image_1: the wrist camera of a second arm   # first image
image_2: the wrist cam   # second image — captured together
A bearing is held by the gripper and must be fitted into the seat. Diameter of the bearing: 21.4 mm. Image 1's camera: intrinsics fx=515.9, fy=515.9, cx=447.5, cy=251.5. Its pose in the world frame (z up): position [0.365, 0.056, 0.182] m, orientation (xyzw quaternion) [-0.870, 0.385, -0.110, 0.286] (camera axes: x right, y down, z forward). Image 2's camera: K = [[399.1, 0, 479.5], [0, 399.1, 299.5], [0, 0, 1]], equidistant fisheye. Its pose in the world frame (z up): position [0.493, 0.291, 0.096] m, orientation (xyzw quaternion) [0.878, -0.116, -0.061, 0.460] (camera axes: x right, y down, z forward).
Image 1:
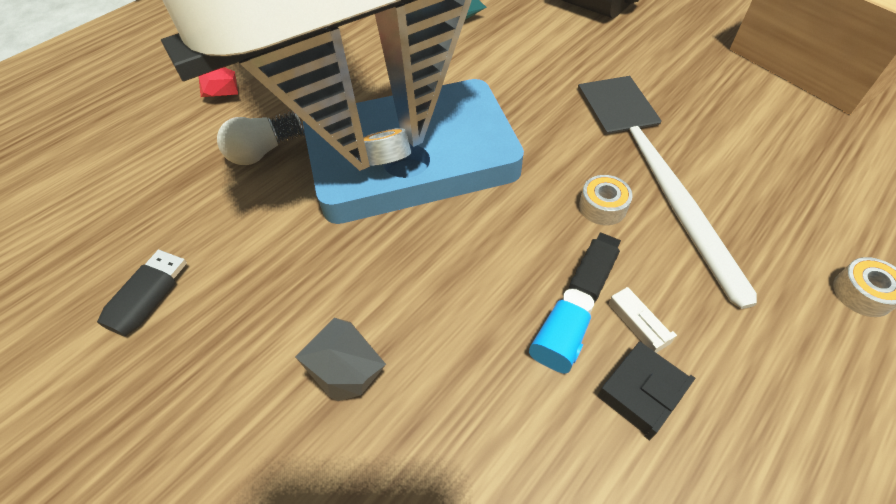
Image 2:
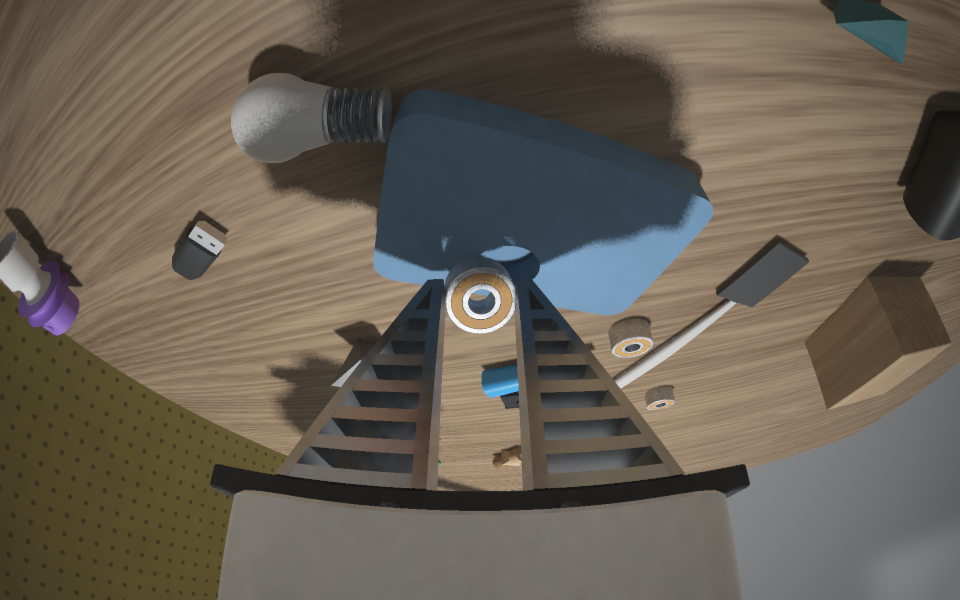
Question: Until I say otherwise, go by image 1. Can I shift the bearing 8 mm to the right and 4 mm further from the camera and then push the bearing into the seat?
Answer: No. Tilt the bearing's rear end 5° to the right and 31° nearer to the camera, pivoting on its leading end. Then make that move, and guide it straight in.

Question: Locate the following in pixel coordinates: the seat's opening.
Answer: (406, 160)

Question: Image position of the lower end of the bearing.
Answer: (387, 157)

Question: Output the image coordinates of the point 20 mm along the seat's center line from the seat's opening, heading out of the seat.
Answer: (402, 126)

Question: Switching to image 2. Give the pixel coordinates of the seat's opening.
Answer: (506, 268)

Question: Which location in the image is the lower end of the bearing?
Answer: (477, 288)

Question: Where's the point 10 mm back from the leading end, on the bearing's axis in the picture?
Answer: (481, 301)

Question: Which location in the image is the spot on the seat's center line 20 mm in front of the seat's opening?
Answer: (509, 320)

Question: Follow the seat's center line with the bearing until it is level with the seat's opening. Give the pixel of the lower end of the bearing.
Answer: (478, 270)

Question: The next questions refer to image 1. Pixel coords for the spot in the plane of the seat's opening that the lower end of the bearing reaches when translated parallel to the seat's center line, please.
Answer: (389, 169)
